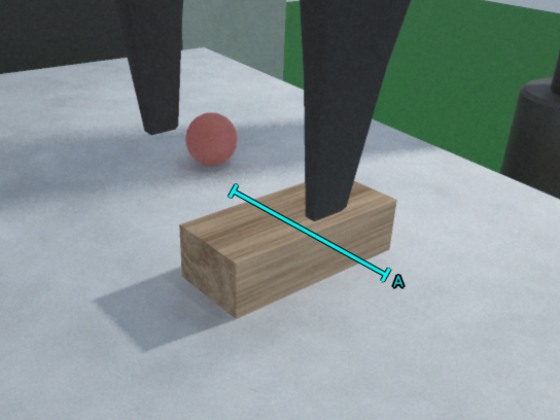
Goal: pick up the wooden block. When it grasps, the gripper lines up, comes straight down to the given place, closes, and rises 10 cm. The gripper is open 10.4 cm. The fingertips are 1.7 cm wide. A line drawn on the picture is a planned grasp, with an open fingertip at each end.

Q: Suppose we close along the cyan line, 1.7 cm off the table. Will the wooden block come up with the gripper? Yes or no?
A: Yes
